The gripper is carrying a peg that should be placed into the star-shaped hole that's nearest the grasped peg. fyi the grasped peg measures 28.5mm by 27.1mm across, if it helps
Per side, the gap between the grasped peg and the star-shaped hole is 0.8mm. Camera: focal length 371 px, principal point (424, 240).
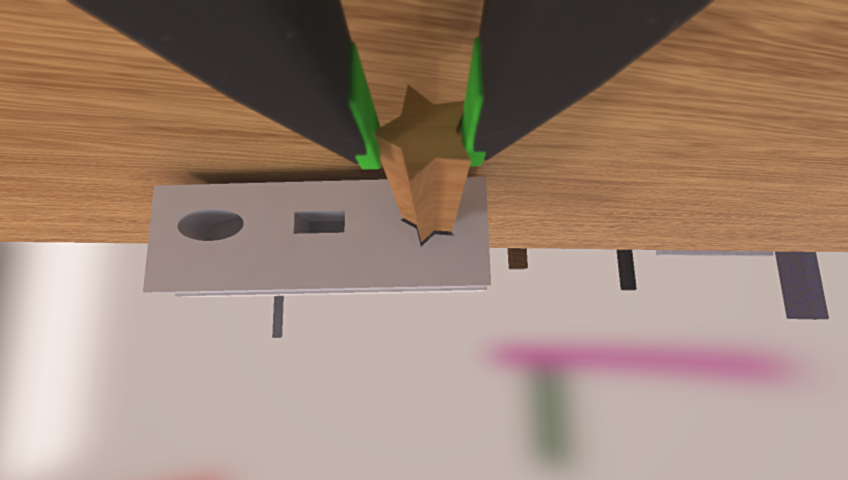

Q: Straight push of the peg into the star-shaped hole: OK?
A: Yes. It's lined up and straight, so slide it straight in.

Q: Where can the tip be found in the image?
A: (429, 216)

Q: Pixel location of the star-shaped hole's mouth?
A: (429, 219)

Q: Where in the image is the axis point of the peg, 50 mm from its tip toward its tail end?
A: (427, 187)

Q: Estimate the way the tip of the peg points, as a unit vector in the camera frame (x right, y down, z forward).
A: [0.02, 0.17, 0.99]

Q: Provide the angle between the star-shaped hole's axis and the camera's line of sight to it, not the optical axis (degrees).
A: 13°

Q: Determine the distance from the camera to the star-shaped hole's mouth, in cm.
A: 20.9 cm

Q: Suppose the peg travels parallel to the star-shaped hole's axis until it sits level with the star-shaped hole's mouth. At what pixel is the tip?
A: (429, 219)

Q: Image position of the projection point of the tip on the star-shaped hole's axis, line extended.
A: (429, 216)

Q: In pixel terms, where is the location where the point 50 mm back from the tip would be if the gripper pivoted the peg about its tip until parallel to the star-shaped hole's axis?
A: (427, 187)

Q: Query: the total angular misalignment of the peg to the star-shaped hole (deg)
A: 0°
